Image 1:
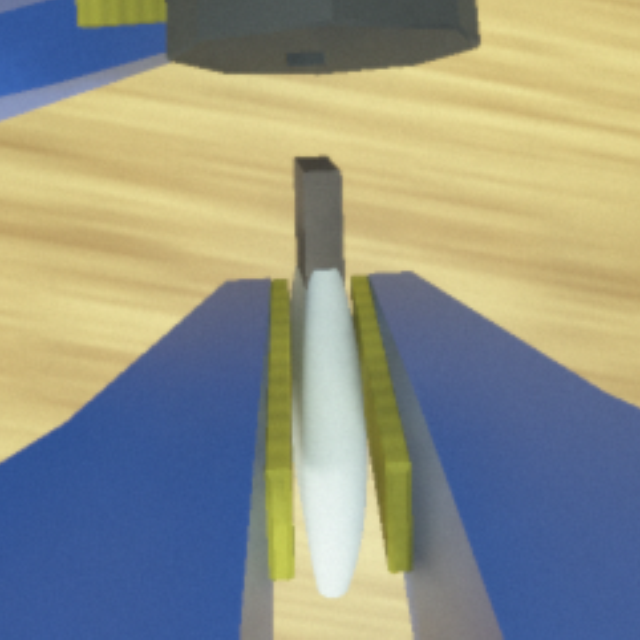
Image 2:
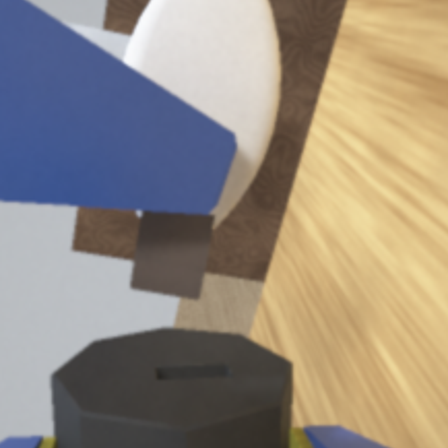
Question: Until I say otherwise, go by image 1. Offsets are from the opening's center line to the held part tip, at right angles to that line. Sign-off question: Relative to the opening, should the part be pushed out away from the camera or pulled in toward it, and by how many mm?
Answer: Out away from the camera, 4 mm
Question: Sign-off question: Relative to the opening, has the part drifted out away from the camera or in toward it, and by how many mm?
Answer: In toward the camera, 4 mm
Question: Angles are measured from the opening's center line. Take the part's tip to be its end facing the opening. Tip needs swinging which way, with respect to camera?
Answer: Away from the camera.
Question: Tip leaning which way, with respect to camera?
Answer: Toward the camera.
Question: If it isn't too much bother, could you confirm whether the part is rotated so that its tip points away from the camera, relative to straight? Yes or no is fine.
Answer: No
